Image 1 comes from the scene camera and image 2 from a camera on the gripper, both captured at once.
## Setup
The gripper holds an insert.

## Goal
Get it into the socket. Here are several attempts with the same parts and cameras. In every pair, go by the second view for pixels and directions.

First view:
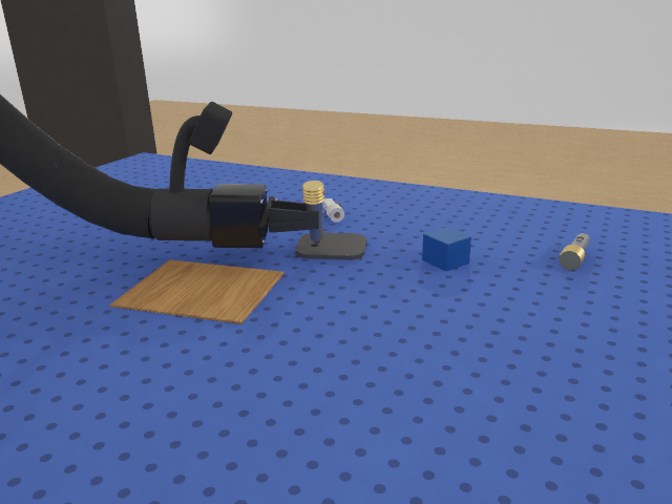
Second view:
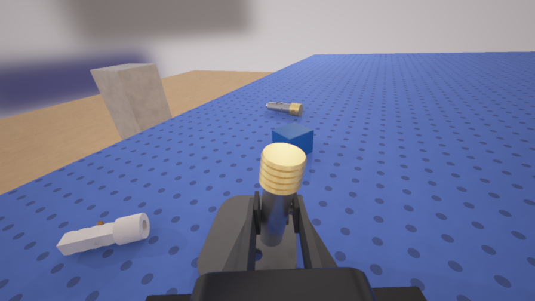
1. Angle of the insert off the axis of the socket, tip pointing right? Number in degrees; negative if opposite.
-8.6
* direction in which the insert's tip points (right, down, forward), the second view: [-0.09, 0.85, 0.52]

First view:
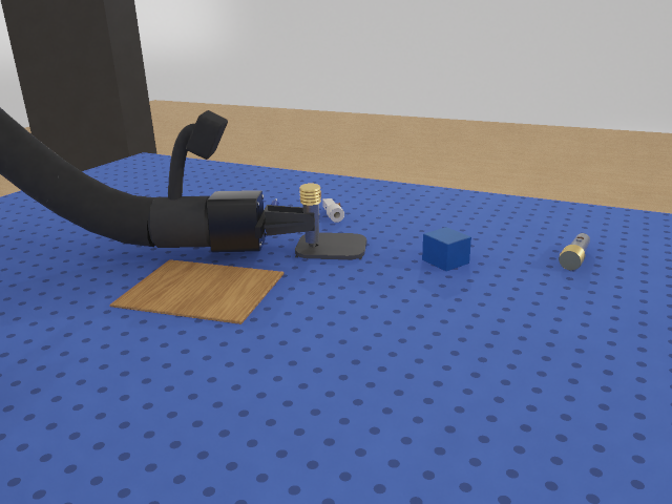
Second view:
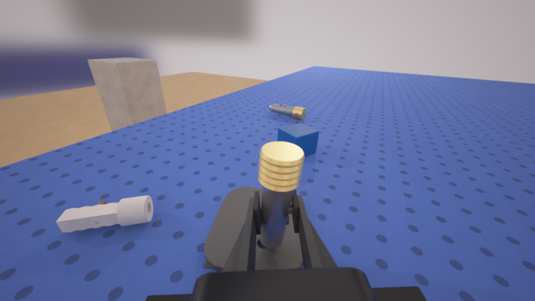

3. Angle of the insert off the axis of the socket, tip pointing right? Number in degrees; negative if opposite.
-2.7
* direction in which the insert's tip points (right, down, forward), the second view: [-0.08, 0.88, 0.47]

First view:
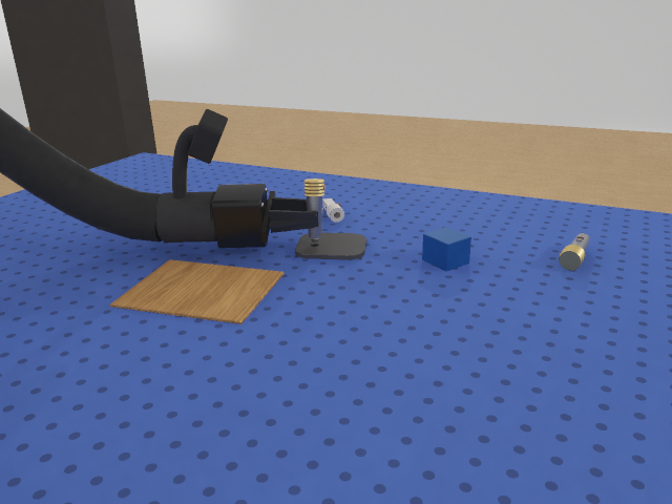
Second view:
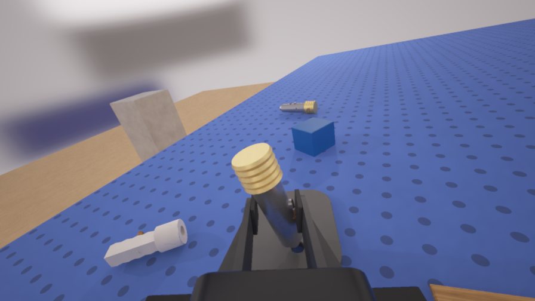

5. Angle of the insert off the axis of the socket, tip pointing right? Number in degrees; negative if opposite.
10.1
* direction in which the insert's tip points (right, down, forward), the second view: [0.37, 0.83, 0.41]

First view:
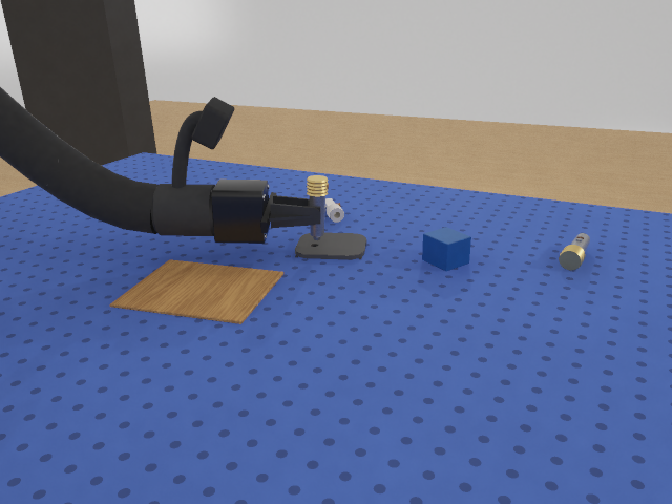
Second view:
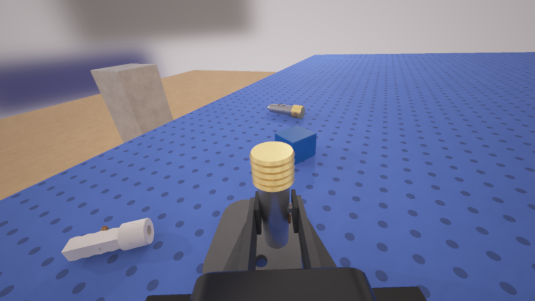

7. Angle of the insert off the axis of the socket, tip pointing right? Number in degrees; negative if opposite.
-0.2
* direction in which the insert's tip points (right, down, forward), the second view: [0.06, 0.88, 0.47]
